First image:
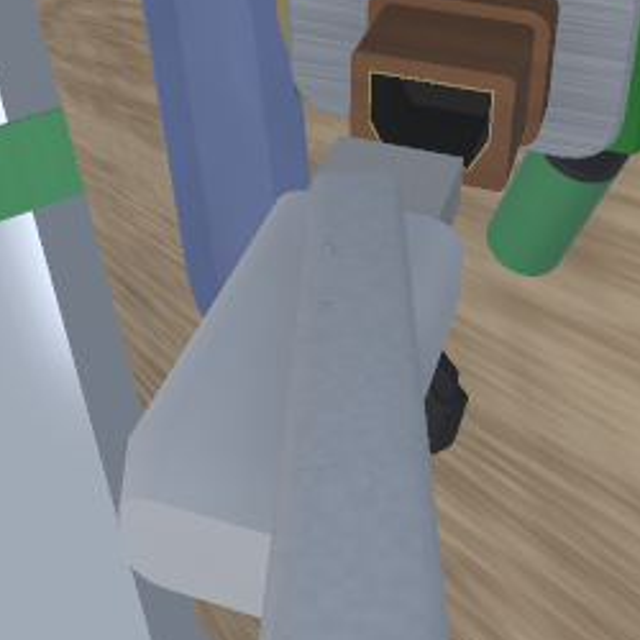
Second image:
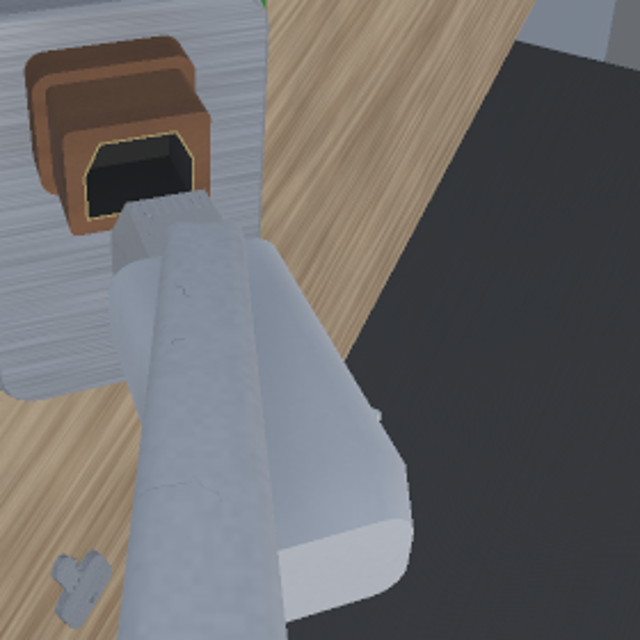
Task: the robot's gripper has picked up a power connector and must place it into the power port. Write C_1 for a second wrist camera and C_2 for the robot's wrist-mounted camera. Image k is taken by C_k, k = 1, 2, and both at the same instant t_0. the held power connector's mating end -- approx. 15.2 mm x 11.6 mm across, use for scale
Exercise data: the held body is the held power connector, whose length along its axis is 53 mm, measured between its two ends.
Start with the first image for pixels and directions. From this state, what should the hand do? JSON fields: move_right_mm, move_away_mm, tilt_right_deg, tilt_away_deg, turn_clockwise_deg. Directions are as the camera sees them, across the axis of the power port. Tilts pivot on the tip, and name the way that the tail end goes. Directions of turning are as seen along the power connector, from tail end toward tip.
{"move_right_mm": 0.0, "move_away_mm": 0.0, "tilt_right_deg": 0, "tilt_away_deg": 0, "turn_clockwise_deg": 0}
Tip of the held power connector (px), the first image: (399, 184)
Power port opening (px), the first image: (428, 122)
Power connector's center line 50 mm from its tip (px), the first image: (234, 528)
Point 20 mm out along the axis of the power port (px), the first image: (385, 214)
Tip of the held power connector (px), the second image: (165, 230)
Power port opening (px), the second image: (139, 174)
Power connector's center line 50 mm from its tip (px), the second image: (310, 543)
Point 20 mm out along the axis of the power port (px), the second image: (178, 257)
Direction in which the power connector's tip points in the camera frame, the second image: [-0.30, -0.52, 0.80]
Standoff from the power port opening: 13.9 mm
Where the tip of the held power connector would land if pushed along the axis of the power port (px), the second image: (139, 174)
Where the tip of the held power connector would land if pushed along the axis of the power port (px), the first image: (428, 122)
